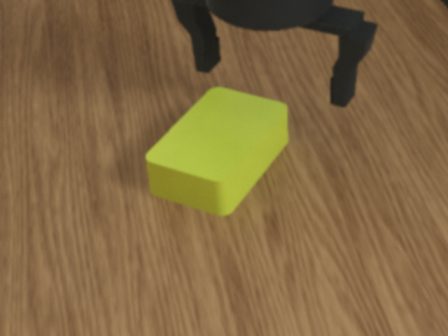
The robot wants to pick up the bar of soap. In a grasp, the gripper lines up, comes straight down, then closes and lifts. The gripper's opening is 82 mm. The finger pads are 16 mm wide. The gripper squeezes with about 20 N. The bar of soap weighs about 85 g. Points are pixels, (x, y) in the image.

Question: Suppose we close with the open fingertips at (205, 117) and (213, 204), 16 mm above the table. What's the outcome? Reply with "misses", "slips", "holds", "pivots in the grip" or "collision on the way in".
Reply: collision on the way in
